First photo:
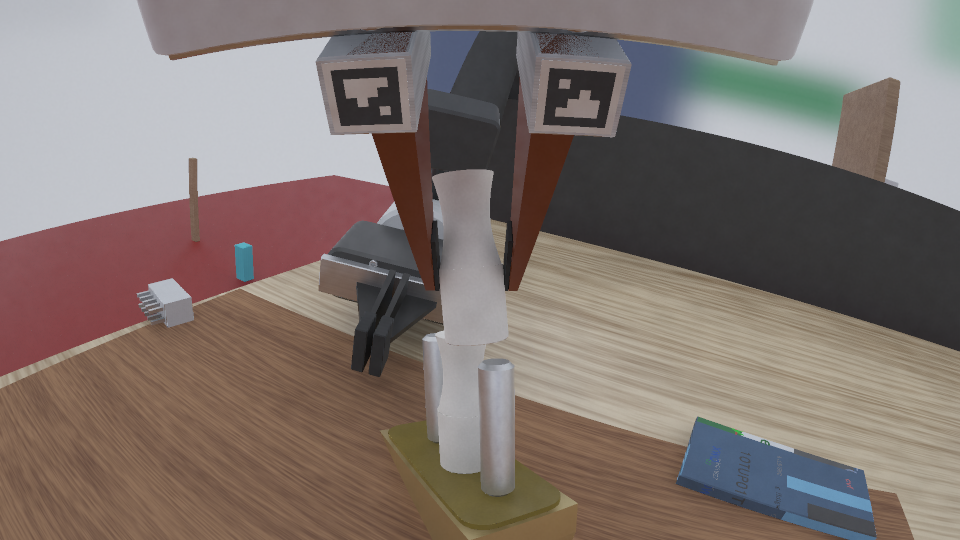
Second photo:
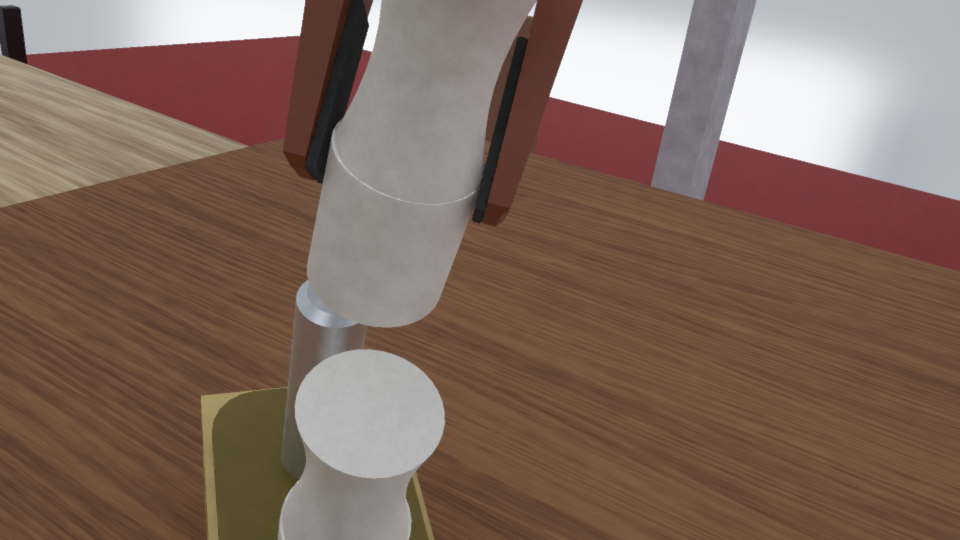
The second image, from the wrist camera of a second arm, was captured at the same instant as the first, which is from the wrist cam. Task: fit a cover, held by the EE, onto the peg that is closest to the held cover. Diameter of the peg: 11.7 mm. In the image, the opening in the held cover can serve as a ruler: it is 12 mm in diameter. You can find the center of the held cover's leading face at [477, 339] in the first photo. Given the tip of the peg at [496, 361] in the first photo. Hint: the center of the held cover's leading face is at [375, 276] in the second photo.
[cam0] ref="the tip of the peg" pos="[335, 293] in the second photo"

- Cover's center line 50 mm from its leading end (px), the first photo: [463, 180]
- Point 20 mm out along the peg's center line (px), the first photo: [494, 299]
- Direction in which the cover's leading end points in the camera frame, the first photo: [0.09, 0.99, 0.06]
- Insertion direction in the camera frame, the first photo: [0.02, 1.00, 0.06]
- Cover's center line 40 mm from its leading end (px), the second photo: [444, 33]
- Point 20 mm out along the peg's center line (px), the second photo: [349, 193]
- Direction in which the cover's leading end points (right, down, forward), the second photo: [-0.28, 0.70, 0.65]
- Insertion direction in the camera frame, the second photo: [-0.22, 0.72, 0.65]
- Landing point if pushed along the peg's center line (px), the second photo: [369, 309]
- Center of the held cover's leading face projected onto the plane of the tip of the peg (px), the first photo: [477, 361]
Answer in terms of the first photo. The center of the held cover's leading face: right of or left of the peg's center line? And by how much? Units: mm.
Left, 6 mm
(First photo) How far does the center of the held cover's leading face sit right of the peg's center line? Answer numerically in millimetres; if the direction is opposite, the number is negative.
-6
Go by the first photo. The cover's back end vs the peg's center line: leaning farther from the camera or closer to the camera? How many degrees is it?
0 degrees
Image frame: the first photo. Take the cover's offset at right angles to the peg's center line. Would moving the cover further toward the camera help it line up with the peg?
Yes
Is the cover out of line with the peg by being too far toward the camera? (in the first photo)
No
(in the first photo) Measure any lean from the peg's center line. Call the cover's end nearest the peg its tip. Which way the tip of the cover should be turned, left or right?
It should be turned to the left.
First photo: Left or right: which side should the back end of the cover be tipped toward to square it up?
Right
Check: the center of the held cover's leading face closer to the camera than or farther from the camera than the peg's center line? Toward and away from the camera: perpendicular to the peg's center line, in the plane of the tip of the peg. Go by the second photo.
Closer
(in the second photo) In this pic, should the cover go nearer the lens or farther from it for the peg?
Farther
